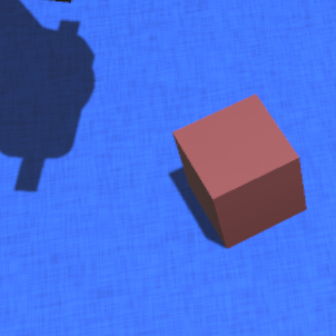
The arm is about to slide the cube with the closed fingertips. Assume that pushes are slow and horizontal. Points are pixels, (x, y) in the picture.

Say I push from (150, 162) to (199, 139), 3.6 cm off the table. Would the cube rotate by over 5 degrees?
Yes.

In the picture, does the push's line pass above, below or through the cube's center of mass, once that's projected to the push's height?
Above it
